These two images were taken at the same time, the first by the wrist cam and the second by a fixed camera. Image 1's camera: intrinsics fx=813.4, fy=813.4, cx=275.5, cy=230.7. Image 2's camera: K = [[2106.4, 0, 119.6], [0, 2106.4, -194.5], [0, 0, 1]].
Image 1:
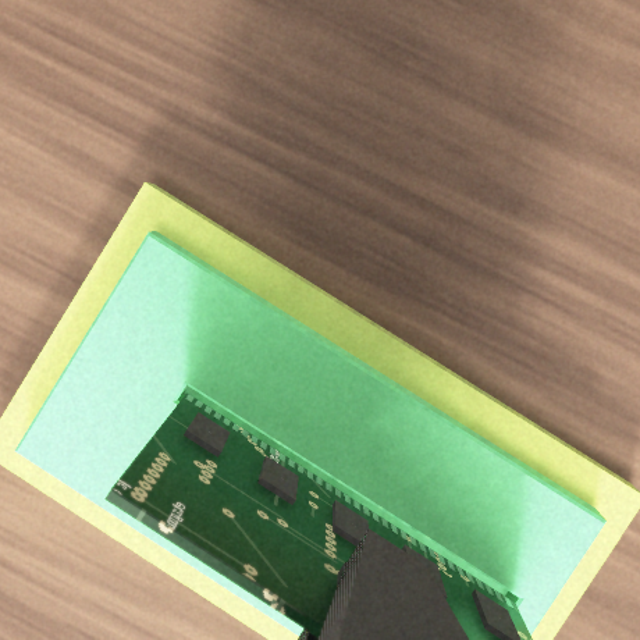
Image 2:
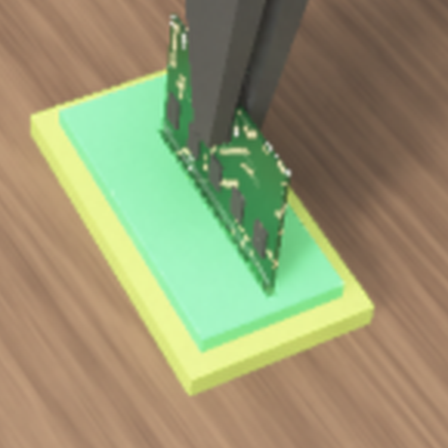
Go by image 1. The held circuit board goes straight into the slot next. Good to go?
Yes. It's lined up and straight, so push it straight in.
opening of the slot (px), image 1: (346, 498)
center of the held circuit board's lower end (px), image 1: (347, 499)
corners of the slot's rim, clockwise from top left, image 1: (186, 385), (520, 599), (509, 614), (176, 400)
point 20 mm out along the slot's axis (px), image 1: (348, 542)
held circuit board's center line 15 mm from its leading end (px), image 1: (349, 531)
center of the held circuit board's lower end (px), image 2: (216, 205)
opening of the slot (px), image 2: (215, 208)
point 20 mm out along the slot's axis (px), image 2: (220, 166)
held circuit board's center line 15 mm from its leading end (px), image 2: (219, 174)
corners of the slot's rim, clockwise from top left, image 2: (157, 129), (166, 126), (277, 292), (267, 296)
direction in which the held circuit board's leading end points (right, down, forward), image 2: [-0.04, 0.77, 0.64]
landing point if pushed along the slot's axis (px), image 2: (216, 207)
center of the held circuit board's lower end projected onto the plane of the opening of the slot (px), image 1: (346, 497)
